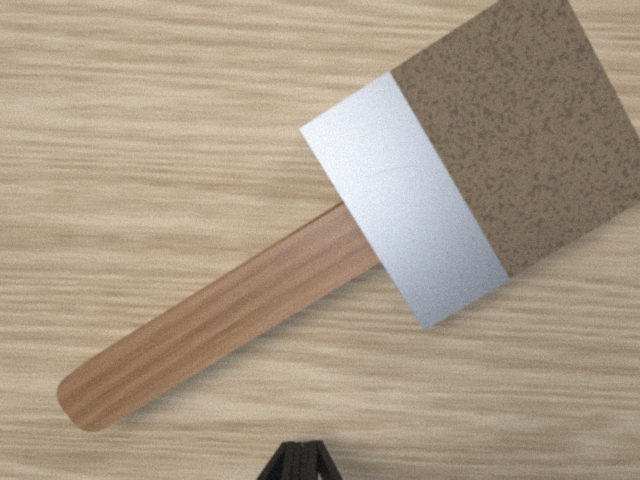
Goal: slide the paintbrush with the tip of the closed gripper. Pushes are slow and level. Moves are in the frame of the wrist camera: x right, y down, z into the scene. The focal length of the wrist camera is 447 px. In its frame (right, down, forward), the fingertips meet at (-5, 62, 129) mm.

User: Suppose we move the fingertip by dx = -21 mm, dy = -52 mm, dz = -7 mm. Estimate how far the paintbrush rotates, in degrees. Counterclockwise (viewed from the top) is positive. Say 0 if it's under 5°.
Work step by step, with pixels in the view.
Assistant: The push goes from (303, 453) to (226, 276).
In the view, it goes mostly up.
The center of mass is at (385, 215).
The push's line passes left of the center of mass.
Pushing up, left of the center of mass, turns it clockwise.
Answer: -16
